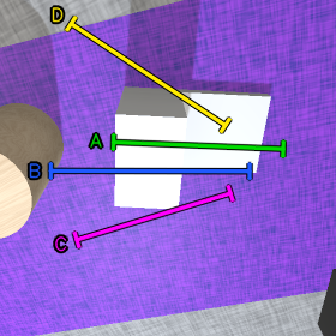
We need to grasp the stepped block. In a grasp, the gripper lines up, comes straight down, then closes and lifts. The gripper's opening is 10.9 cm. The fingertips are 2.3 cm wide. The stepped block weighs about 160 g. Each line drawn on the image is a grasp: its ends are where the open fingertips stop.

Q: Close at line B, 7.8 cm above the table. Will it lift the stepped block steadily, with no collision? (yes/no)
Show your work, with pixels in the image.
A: Open fingertips: [50, 170] and [249, 171]
Way in: clear.
Between the pads: nothing. They close 0.8 cm short of it.
Answer: no
